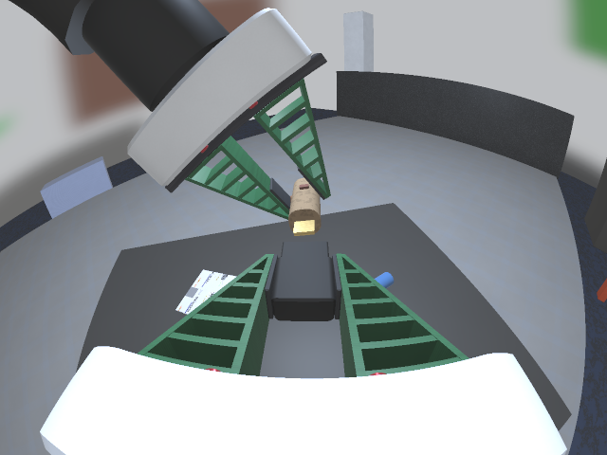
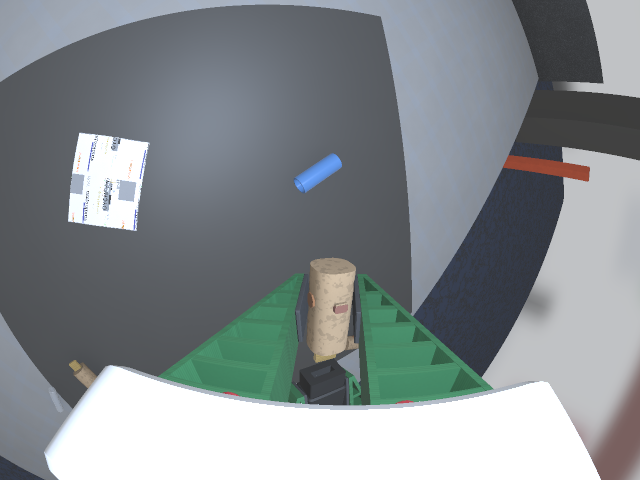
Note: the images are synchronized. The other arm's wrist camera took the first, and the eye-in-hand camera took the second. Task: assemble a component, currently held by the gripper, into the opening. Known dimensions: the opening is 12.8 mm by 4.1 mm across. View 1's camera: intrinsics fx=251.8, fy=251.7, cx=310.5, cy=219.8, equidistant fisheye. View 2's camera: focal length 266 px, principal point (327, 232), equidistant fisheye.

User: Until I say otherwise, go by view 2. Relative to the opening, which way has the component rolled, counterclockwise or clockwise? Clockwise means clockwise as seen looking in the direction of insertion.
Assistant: clockwise
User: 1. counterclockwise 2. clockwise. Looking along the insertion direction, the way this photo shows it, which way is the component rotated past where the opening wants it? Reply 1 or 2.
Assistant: 2
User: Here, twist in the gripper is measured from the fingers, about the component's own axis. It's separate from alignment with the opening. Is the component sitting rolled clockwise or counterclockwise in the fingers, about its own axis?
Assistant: counterclockwise
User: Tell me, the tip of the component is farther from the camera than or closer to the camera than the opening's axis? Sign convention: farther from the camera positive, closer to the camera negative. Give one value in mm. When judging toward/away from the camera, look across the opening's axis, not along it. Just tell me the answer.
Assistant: -2.2
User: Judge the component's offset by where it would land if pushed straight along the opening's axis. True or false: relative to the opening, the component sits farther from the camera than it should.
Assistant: False
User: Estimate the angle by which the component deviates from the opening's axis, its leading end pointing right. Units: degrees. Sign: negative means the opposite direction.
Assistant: +0.5
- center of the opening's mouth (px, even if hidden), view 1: (305, 251)
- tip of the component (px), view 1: (304, 233)
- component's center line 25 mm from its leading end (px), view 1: (305, 208)
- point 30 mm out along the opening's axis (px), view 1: (306, 217)
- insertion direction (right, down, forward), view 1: [-0.01, 0.58, -0.81]
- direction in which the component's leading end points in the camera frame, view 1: [-0.01, 0.56, -0.83]
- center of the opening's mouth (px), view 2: (322, 371)
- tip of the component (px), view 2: (324, 358)
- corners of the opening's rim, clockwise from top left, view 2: (310, 372), (330, 365), (334, 369), (314, 377)
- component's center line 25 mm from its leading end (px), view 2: (328, 318)
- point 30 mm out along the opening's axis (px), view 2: (327, 328)
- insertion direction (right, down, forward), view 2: [-0.08, 0.96, 0.28]
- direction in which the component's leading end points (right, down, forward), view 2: [-0.07, 0.97, 0.25]
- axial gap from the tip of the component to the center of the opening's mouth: 11.9 mm
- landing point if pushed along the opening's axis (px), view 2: (323, 374)
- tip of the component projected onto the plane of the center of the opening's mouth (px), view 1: (303, 248)
